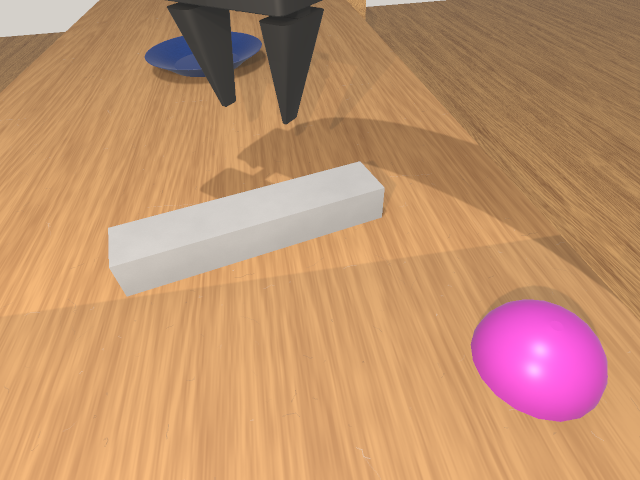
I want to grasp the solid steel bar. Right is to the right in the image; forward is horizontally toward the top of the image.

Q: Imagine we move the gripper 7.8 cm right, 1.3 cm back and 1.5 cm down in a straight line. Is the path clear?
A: Yes
